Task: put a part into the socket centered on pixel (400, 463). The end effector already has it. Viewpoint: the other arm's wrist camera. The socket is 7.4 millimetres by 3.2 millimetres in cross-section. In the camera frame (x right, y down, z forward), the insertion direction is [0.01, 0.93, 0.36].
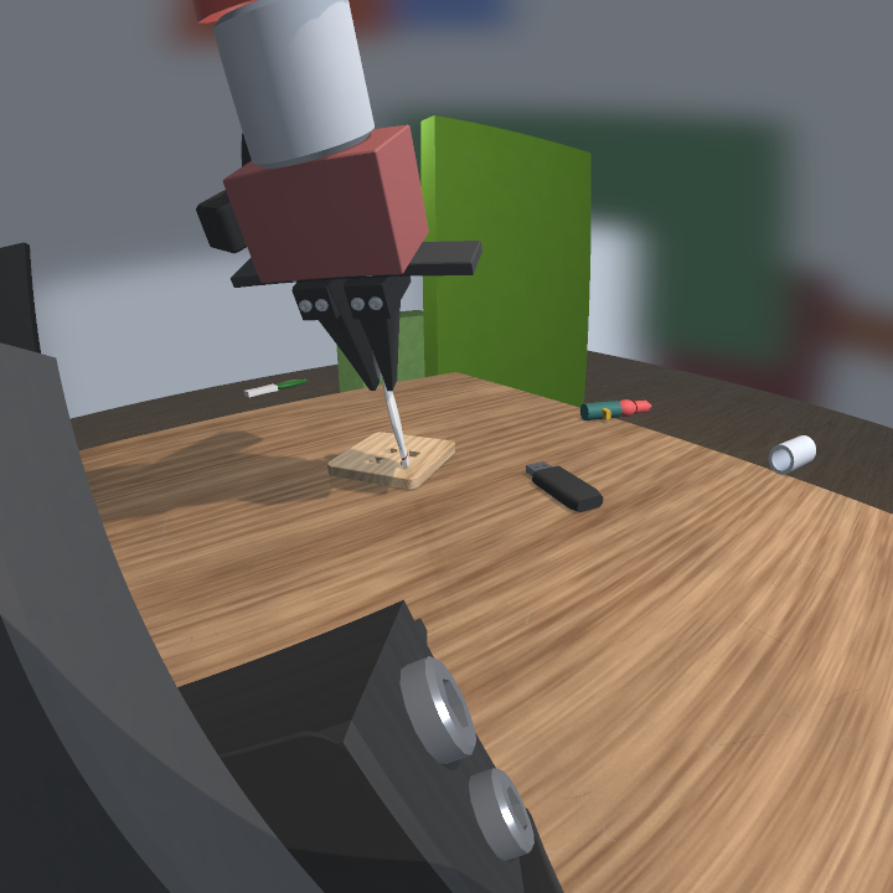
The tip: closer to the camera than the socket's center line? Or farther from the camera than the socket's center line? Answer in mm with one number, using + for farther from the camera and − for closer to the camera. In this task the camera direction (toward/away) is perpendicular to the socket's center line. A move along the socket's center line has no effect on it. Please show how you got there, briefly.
Tip at [406, 465], socket at [400, 463]
Gap along the axis ≈ 0.9 mm
Pushed straight in, it lands at [406, 467]
Its miss has a component of 3.9 px closer to the camera
Scale that way ≈ 0.71 px/mm
Offset = 3.9 / 0.71 = 5.5 mm
Answer: -5.5
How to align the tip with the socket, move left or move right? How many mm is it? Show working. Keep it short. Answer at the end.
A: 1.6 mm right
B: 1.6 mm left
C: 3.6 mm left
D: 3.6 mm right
Tip at [406, 465], socket at [400, 463]
Gap along the axis ≈ 0.9 mm
Pushed straight in, it lands at [406, 467]
Its miss has a component of 6.6 px right
Scale that way ≈ 1.84 px/mm
Offset = 6.6 / 1.84 = 3.6 mm
Answer: C
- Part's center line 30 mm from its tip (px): [393, 413]
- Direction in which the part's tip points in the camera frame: [0.19, 0.91, 0.36]
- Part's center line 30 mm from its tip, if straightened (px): [404, 411]
